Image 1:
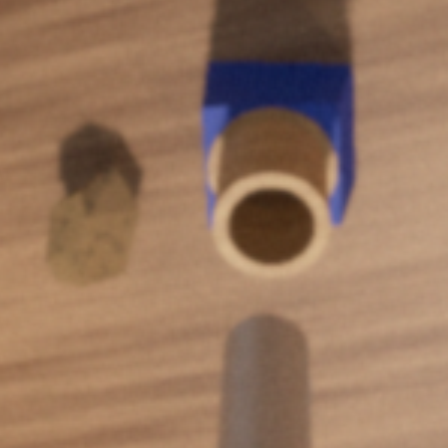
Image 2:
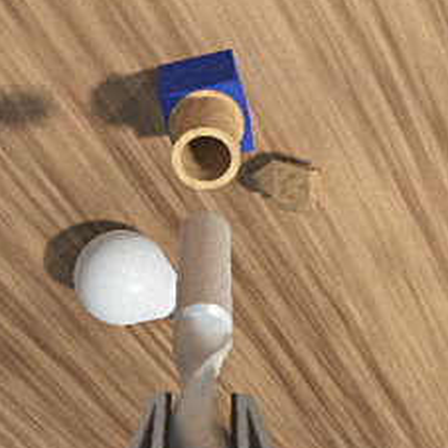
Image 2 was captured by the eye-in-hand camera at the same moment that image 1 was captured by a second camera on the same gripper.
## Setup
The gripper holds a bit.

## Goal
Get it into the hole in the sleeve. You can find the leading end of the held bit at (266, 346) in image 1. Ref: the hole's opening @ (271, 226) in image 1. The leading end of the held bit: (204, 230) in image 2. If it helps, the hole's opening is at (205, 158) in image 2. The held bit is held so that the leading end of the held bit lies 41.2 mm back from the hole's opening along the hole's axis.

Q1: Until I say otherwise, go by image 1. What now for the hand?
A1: It's lined up and straight, so push it straight in.
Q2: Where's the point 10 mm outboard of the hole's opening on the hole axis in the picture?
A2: (270, 252)
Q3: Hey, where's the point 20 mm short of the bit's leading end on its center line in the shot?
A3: (265, 420)
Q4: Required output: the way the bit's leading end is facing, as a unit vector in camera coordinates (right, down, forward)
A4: [0.02, -0.44, 0.90]
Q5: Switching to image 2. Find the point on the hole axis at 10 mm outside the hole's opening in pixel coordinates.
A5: (205, 174)
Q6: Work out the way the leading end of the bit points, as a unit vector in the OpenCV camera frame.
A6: [0.01, -0.45, 0.89]
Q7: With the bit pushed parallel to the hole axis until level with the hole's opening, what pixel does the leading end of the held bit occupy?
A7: (205, 159)
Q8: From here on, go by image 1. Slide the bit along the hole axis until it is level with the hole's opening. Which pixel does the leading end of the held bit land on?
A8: (269, 226)
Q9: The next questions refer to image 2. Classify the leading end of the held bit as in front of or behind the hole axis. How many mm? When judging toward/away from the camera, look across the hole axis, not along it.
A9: Behind, 0.4 mm
